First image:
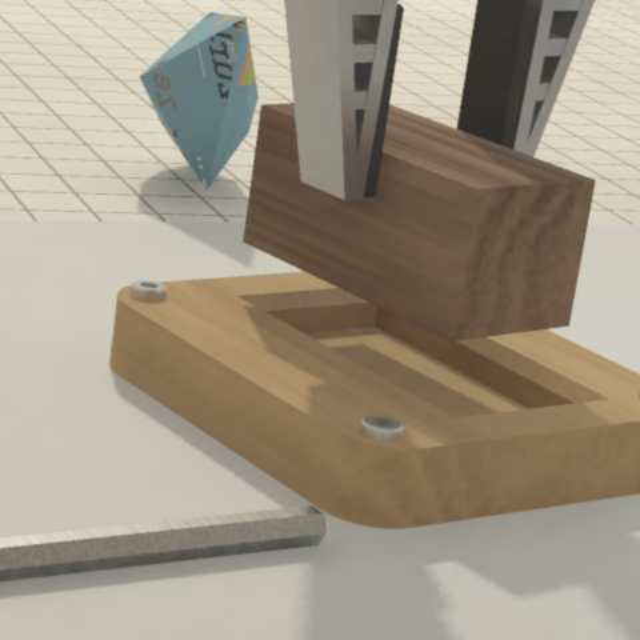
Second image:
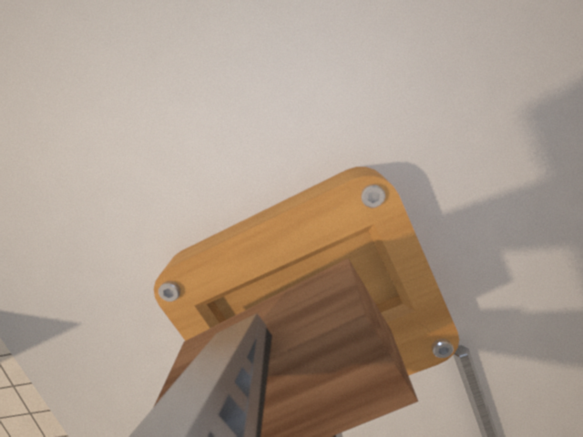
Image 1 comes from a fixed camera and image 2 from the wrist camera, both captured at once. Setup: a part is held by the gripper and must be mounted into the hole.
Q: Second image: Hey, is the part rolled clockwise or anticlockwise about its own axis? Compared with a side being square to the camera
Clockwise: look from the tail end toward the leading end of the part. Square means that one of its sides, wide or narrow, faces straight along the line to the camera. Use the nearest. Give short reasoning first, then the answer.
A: Across its leading end, its midline runs from (209, 371) to (370, 294)
Square to the camera, that would run from (192, 329) to (379, 340)
So it's rolled about 34° anticlockwise
So: anticlockwise
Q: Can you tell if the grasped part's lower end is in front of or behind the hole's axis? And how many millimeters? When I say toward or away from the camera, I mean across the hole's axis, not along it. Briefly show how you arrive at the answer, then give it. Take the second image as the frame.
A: The second image: leading end at (285, 335), hole at (304, 308)
The first image: leading end at (400, 283), hole at (415, 345)
Let g be the gap along the axis, d the offset away from the second image's camera, and s the offset to the right in the second image
s ≈ -4.5 mm
In the second image it looks 6.3 mm out along the axis: 0.56 g + 0.83 d + 0.03 s = 6.3
In the first image it looks 8.5 mm out along the axis: 0.95 g - 0.07 d - 0.29 s = 8.5
Solving: g = 7.8 mm, d = 2.5 mm
So: behind, 2.5 mm
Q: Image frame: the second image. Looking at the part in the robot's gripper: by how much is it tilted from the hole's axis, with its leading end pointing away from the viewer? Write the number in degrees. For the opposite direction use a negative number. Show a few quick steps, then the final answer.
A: If it were straight, the part would be seen about 38° from end-on
It's seen about 38° from end-on
Its tail end leans 38 - 38 = 0°
So: 0
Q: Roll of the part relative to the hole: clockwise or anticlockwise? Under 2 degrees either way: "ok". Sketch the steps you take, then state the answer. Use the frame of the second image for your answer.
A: Across its leading end, its midline runs from (209, 371) to (370, 294)
Matched to the hole, that would run from (206, 368) to (372, 299)
So it's rolled about 3° anticlockwise
So: anticlockwise
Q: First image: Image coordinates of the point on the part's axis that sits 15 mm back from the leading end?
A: (415, 182)
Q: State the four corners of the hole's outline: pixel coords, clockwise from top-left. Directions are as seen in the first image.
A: (255, 299), (380, 289), (589, 395), (456, 411)
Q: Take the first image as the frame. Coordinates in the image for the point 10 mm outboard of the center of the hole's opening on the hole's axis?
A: (426, 278)
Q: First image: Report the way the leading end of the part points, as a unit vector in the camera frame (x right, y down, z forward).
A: [-0.10, 0.95, 0.31]
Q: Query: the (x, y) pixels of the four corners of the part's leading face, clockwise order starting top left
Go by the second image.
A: (183, 341), (348, 257), (390, 329), (233, 400)
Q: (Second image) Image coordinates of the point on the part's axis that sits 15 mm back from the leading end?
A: (283, 383)
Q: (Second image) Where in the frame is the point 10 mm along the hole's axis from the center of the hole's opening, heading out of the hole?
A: (304, 333)
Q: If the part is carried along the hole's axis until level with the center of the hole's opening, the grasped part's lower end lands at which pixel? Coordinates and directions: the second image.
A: (286, 316)
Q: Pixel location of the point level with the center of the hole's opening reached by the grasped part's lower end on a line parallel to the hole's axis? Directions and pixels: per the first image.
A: (392, 333)
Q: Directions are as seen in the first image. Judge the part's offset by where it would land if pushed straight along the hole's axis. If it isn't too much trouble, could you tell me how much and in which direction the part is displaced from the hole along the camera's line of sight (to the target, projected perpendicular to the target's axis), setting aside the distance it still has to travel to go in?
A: 3.8 mm away from the camera
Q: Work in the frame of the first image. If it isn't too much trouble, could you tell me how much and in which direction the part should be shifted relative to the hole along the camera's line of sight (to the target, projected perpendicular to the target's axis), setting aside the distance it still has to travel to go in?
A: 3.8 mm toward the camera
